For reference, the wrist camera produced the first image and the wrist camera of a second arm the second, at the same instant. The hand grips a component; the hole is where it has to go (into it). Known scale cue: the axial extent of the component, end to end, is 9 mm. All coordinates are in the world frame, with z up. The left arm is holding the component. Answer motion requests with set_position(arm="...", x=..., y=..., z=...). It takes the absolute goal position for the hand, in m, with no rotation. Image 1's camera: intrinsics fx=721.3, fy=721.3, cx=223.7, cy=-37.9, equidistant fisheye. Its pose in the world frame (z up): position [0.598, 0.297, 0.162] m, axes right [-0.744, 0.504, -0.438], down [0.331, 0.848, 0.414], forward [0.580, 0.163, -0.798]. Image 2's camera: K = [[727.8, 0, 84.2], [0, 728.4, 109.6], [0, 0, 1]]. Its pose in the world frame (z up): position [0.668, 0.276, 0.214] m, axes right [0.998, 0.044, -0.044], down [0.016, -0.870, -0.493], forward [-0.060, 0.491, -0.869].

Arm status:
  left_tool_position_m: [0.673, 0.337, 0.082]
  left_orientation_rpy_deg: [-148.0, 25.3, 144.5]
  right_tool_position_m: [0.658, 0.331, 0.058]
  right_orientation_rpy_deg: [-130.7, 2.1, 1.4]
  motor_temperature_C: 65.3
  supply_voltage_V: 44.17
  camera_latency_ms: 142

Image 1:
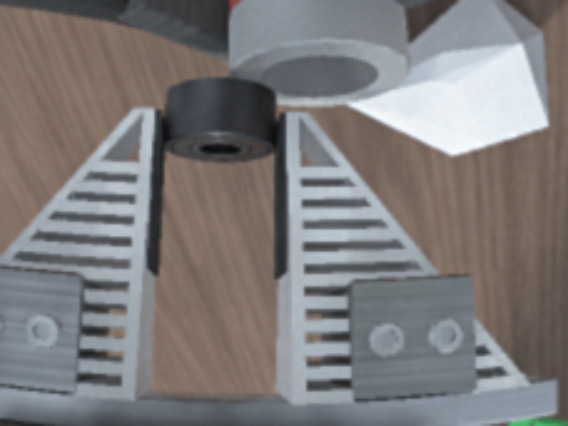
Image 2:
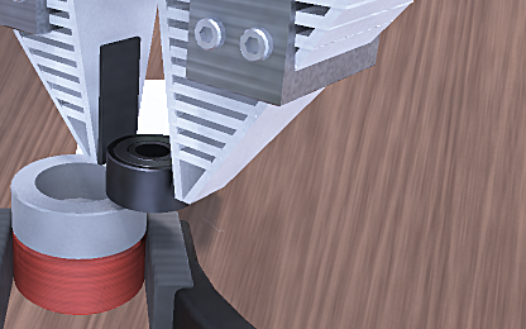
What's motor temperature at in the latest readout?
65.3 C
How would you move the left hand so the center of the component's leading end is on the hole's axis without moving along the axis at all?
set_position(arm="left", x=0.658, y=0.342, z=0.078)
